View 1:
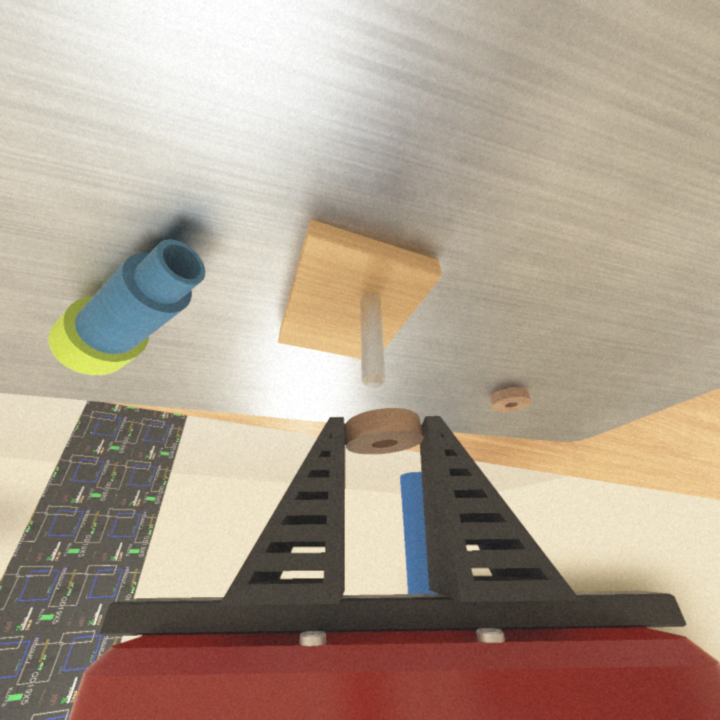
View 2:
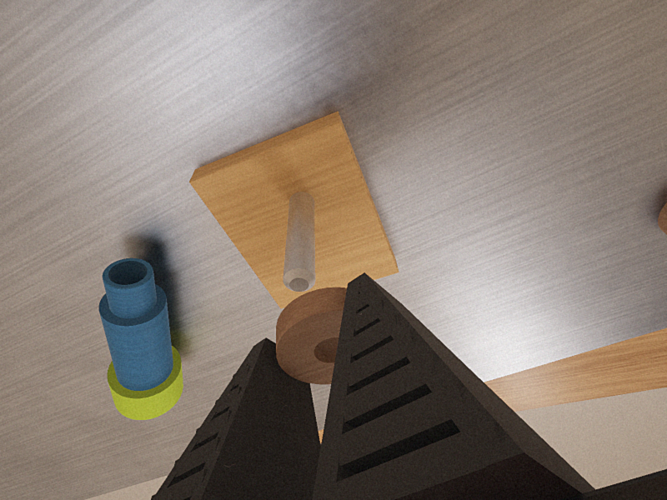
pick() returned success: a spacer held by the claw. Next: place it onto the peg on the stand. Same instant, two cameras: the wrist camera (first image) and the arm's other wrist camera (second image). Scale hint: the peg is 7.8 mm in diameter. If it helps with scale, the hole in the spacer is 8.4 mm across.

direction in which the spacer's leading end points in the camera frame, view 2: [-0.12, -0.60, 0.79]
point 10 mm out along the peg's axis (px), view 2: [297, 317]
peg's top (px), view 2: [299, 284]
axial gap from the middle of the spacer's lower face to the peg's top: 9.5 mm
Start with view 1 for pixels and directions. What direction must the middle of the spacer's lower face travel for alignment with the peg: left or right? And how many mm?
left, 2.1 mm
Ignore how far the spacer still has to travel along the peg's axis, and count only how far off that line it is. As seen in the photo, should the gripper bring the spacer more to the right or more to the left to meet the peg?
It should bring it more to the left.
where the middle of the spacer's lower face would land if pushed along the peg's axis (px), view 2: [328, 295]
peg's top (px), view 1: [373, 385]
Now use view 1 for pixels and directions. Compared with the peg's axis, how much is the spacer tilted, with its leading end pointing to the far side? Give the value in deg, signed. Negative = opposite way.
-2
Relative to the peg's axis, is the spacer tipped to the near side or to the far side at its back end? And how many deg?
far side, 2°
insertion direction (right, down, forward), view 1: [-0.01, -0.84, 0.54]
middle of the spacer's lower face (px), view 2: [329, 325]
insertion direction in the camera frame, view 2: [-0.04, -0.63, 0.77]
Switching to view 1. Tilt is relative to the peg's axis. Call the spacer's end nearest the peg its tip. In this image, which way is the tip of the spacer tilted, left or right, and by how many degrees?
Left, 4 degrees
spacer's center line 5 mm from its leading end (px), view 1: [383, 437]
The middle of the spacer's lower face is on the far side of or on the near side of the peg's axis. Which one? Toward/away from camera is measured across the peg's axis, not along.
far side
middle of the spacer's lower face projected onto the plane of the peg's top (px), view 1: [380, 395]
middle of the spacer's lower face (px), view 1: [381, 422]
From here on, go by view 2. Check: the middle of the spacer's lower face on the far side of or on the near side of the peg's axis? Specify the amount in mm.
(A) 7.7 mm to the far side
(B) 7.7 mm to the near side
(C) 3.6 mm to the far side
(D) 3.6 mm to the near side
C
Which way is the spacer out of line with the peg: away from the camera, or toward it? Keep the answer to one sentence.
It is out of line away from the camera.
